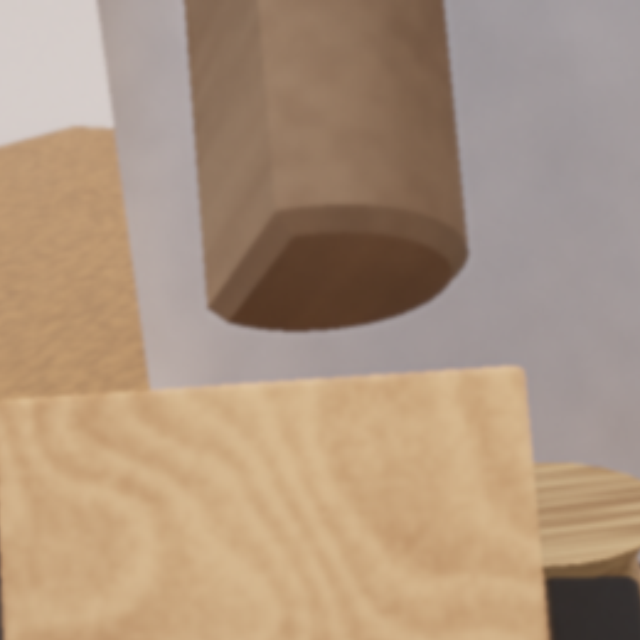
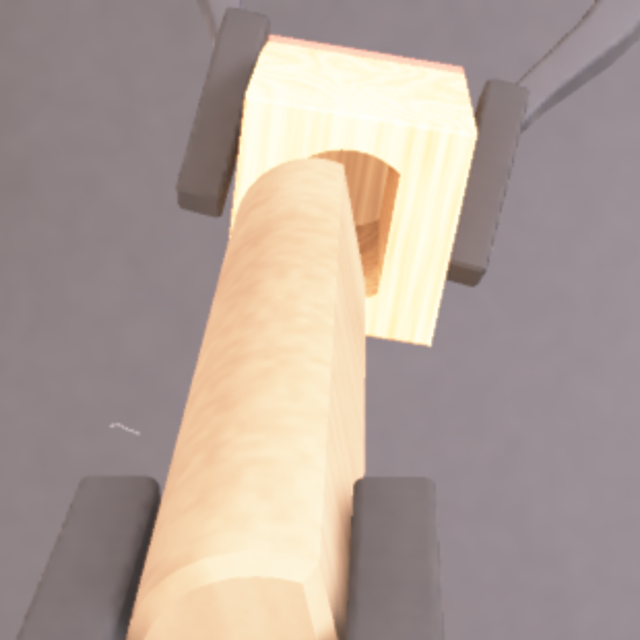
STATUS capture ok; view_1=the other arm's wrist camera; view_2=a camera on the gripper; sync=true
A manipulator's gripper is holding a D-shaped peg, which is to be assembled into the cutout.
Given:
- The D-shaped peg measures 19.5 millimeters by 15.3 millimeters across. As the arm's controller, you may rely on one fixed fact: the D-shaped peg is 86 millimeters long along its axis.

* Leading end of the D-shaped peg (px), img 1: [321, 286]
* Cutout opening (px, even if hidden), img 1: [271, 448]
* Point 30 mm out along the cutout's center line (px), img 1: [242, 19]
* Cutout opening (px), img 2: [342, 228]
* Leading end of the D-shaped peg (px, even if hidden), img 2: [311, 232]
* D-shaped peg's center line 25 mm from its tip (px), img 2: [302, 314]
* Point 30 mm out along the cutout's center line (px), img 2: [335, 319]
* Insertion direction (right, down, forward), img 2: [0.05, -0.56, 0.82]
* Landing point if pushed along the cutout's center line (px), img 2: [315, 206]
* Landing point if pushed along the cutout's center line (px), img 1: [332, 434]
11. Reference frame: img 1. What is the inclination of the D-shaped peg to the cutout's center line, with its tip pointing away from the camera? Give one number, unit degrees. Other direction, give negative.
-1
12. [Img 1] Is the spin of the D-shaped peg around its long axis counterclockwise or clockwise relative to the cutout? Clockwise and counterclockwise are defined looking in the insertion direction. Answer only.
Counterclockwise
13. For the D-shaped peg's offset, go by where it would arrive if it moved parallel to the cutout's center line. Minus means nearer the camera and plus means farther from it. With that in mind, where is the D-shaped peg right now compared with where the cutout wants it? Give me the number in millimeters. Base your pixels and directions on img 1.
-2.4 mm
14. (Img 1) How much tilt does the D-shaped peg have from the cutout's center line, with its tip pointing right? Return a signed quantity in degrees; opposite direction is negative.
1
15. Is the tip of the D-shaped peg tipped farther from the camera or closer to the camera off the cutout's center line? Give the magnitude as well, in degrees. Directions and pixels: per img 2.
1 degree closer
